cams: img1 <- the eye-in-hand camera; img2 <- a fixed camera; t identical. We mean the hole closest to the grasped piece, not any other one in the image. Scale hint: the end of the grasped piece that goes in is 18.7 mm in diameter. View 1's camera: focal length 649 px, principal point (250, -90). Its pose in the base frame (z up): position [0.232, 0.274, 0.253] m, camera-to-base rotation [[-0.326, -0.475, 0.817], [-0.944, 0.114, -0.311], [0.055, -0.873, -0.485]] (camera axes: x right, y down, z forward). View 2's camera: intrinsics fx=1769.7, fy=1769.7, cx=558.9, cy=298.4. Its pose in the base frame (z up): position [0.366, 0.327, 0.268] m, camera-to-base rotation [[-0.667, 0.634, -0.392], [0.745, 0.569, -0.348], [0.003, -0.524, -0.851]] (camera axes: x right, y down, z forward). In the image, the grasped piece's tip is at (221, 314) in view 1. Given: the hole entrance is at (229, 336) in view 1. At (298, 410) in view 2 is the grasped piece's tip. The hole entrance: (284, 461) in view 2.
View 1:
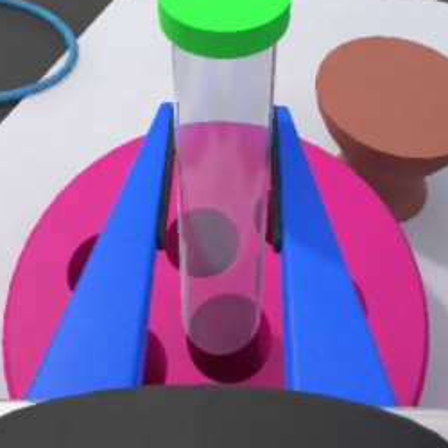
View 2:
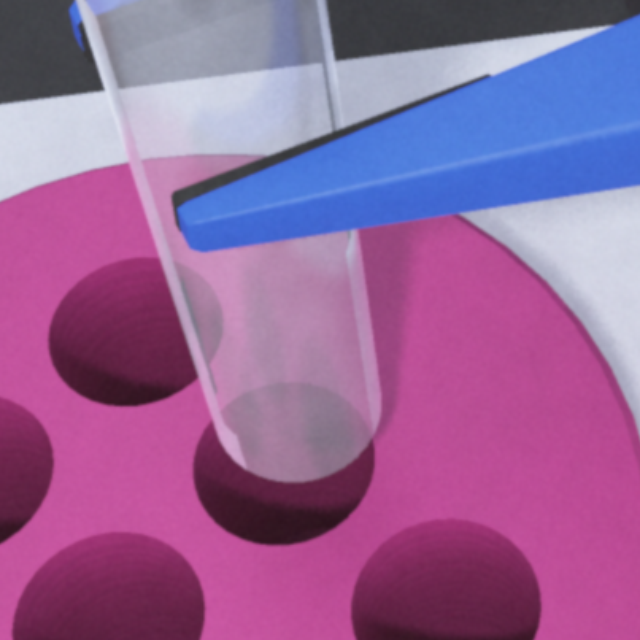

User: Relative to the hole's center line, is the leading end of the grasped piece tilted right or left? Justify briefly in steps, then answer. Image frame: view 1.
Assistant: Leading end at (221, 314)
50 mm back along its center line: (222, 174)
If it were straight, that would be at (229, 173)
The difference has a component of 6.5 px left
At about 4.95 px/mm, that's 6.5 / 4.95 = 1.3 mm
Its top leans asin(1.3 / 50) = 1° that way, so its leading end points right
Answer: Right

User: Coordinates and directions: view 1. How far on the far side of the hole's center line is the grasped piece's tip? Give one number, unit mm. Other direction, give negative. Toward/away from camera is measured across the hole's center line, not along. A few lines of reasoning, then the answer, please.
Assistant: View 1: leading end at (221, 314), hole at (229, 336)
View 2: leading end at (298, 410), hole at (284, 461)
Let g be the gap along the axis, d the offset away from view 1's camera, and s the offset to the right in view 1
s ≈ -2.3 mm
In view 1 it looks 4.2 mm out along the axis: 0.46 g + 0.89 d + 0.01 s = 4.2
In view 2 it looks 5.1 mm out along the axis: 0.46 g - 0.13 d + 0.88 s = 5.1
Solving: g = 14.7 mm, d = -2.8 mm
Answer: -2.8

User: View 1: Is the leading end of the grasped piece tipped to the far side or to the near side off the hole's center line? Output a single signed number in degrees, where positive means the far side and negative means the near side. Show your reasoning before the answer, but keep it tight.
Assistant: Leading end at (221, 314)
50 mm back along its center line: (222, 174)
If it were straight, that would be at (229, 173)
The difference has a component of 1.8 px to the near side
At about 4.16 px/mm, that's 1.8 / 4.16 = 0.4 mm
Its top leans asin(0.4 / 50) = 0° that way
Answer: 0

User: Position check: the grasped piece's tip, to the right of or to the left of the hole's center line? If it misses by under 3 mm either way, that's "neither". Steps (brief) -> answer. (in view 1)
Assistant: Leading end at (221, 314), hole at (229, 336)
Gap along the axis ≈ 14.6 mm
Pushed straight in, it lands at (219, 347)
Its miss has a component of 9.1 px left
Scale that way ≈ 3.96 px/mm
Offset = 9.1 / 3.96 = 2.3 mm
Answer: neither

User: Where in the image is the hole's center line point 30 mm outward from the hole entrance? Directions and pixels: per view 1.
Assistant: (234, 264)

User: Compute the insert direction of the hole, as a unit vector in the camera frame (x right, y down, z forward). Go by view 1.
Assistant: [-0.05, 0.87, 0.49]

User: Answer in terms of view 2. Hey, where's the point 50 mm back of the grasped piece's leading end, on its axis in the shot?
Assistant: (239, 151)

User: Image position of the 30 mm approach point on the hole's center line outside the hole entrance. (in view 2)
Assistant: (247, 334)

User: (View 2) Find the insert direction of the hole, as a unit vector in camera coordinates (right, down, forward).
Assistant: [0.00, 0.52, 0.85]

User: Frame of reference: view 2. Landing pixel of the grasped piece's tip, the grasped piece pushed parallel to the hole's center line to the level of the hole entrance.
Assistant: (313, 467)
